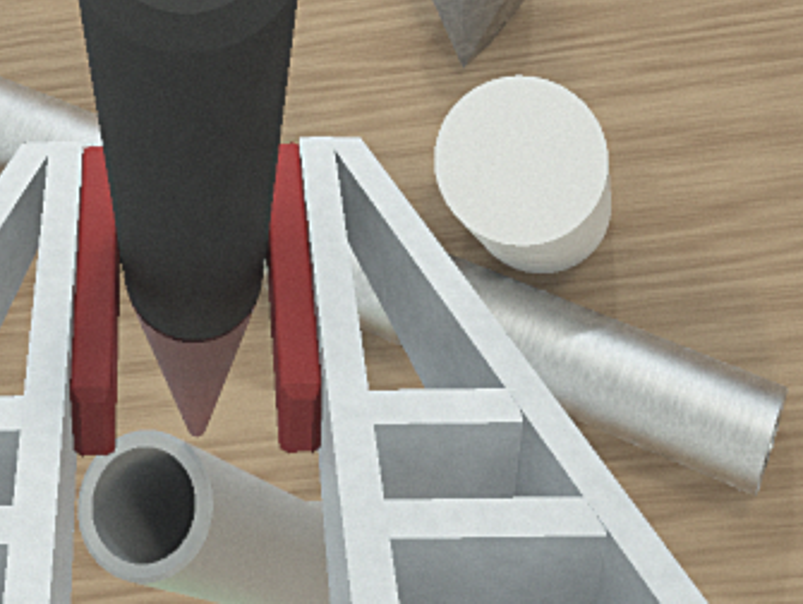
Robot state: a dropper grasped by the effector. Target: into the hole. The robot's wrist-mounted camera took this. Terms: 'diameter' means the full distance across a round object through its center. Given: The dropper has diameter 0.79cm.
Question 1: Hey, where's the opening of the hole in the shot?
x=143, y=504
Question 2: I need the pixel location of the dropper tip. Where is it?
x=196, y=427
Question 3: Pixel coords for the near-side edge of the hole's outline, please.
x=191, y=526
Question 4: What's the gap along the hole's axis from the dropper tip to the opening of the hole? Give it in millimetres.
2 mm
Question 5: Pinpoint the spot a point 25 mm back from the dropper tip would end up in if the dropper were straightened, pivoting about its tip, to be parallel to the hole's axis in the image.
x=100, y=375
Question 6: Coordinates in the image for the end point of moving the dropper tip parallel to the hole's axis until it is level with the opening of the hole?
x=203, y=430
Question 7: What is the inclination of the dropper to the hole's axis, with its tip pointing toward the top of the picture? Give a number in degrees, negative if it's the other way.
-7
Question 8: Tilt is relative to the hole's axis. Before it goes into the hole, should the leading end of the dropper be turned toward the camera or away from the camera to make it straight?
toward
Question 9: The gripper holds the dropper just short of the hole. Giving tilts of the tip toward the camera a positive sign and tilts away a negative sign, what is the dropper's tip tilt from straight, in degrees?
-14°
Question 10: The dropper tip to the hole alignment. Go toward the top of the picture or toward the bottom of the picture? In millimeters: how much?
Down, 7 mm
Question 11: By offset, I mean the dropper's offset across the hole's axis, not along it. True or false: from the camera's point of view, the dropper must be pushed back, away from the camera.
True
